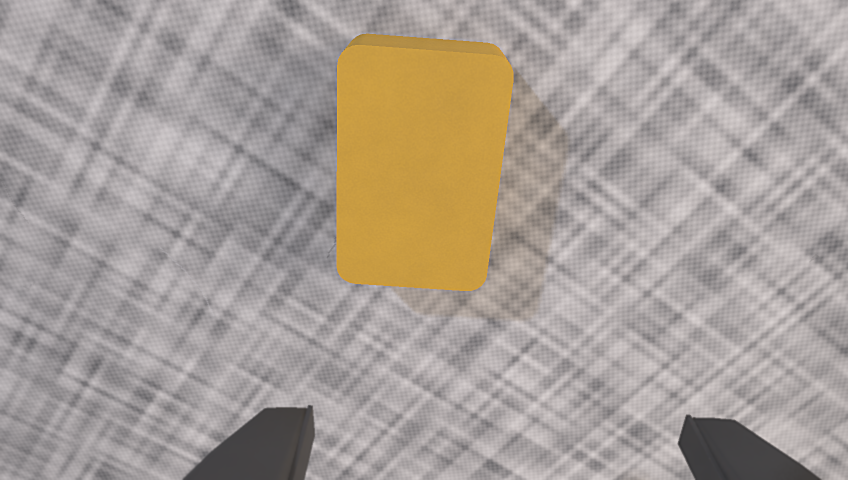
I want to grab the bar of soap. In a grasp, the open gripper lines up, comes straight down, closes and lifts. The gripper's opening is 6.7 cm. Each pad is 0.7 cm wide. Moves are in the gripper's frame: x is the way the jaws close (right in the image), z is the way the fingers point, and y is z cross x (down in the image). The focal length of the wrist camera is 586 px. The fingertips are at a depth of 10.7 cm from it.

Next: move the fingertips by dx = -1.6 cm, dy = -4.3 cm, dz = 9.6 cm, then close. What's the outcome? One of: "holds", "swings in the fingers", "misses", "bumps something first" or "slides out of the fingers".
holds

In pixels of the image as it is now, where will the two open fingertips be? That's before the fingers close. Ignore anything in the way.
[310, 72] and [537, 77]
